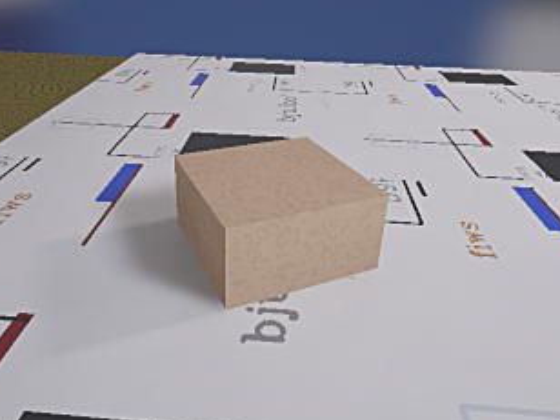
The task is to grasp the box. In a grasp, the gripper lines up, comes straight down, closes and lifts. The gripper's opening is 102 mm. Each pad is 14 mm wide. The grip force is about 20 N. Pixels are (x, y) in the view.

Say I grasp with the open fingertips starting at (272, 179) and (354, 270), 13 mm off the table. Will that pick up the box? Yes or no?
Yes
